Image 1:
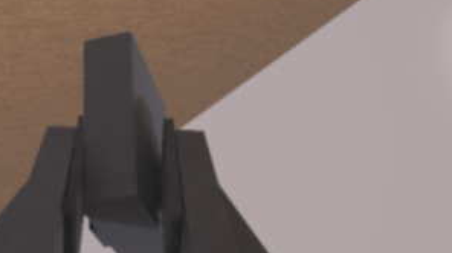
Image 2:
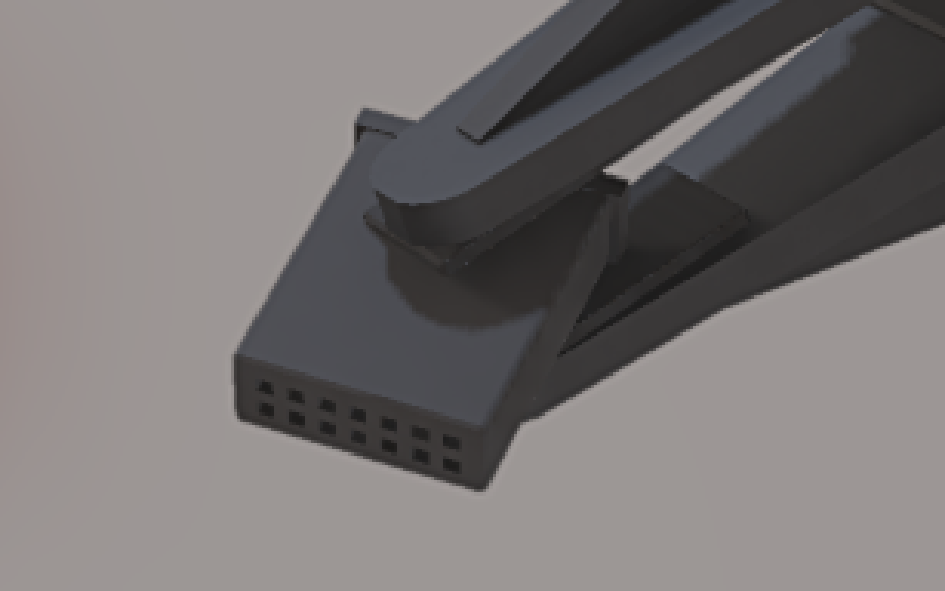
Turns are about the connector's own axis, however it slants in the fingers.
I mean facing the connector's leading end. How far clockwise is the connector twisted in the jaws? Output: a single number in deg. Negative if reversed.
18
